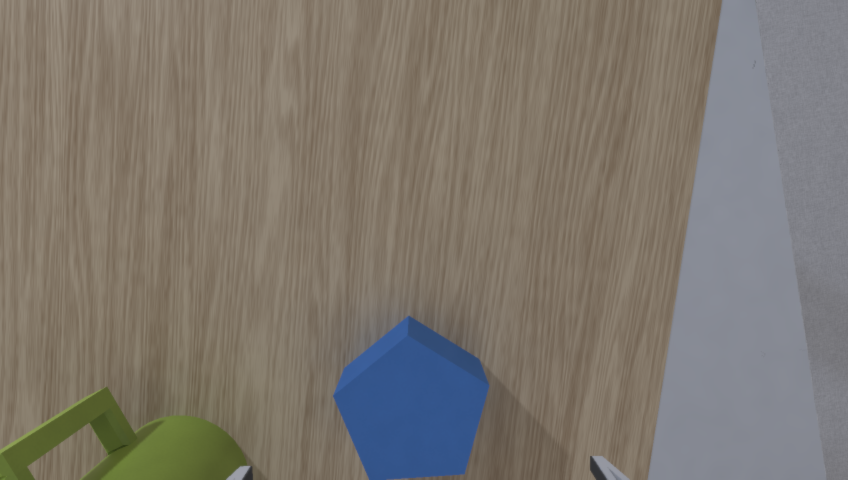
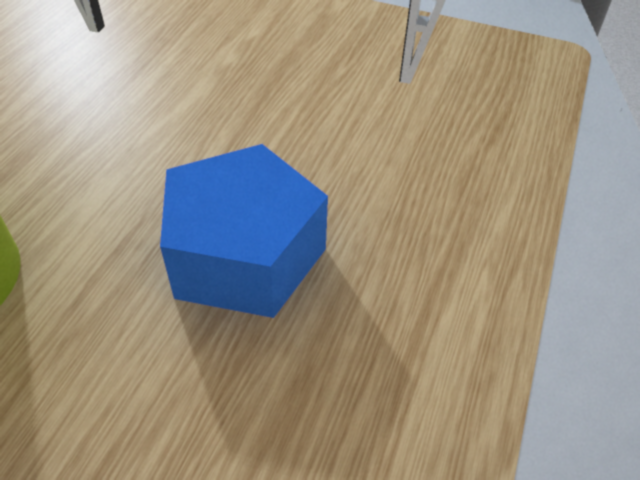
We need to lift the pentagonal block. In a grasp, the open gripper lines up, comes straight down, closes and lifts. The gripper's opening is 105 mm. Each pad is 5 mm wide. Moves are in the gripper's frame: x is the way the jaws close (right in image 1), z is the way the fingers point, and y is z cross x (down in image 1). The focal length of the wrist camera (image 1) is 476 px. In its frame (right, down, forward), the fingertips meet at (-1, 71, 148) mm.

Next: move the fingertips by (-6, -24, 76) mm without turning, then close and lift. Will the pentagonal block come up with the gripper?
No
